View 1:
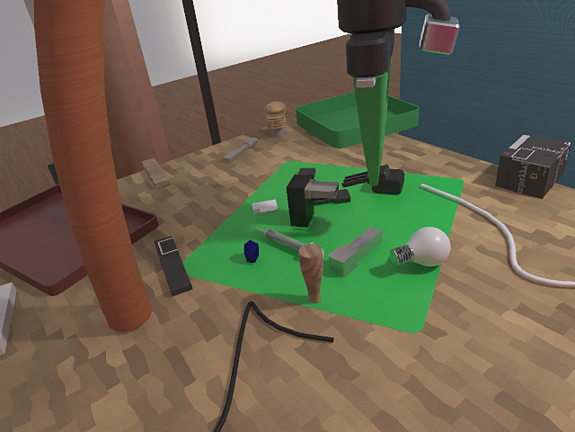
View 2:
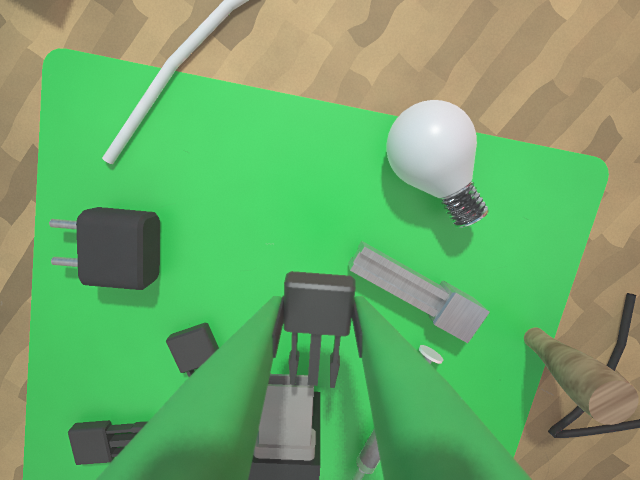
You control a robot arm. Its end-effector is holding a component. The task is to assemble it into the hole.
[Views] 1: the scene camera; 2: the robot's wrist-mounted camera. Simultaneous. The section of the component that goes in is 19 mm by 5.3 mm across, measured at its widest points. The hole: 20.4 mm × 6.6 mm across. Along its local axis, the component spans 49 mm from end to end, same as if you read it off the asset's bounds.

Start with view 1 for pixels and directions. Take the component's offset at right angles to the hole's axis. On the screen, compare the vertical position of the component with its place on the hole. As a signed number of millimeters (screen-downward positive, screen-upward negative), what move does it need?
+9.4 mm
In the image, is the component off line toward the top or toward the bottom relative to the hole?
Toward the top
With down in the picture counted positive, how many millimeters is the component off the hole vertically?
-9.4 mm
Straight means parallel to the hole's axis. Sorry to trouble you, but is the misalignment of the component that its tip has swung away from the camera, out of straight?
Yes
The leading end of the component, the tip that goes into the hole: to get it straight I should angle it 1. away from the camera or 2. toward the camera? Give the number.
2
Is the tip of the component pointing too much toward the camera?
No
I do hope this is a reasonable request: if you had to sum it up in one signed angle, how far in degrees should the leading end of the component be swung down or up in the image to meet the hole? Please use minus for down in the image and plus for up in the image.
+16°
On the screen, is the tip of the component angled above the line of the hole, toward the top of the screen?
No
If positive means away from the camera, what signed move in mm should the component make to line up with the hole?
+17.7 mm
